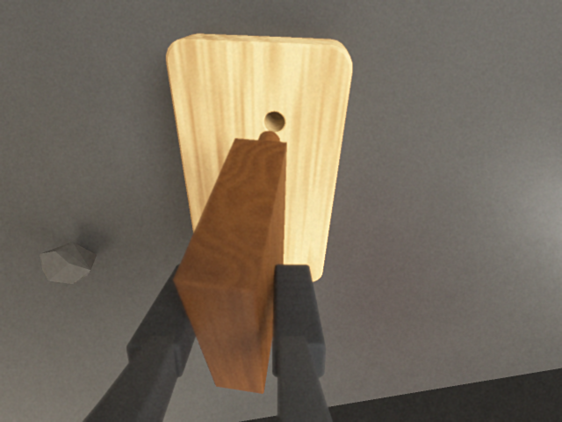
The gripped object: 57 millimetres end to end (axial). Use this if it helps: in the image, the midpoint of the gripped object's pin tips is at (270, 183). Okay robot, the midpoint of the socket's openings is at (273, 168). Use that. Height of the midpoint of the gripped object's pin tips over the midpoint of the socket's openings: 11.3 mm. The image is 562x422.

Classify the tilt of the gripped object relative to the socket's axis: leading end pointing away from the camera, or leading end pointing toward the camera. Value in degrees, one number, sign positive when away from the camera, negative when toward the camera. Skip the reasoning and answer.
-10
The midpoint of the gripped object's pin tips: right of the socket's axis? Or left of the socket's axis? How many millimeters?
Right, 0.2 mm
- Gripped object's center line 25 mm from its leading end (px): (256, 239)
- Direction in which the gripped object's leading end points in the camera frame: [0.14, -0.69, 0.71]
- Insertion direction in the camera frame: [0.10, -0.56, 0.82]
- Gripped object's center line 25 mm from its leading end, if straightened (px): (259, 228)
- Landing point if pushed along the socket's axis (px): (273, 168)
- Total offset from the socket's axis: 0.2 mm
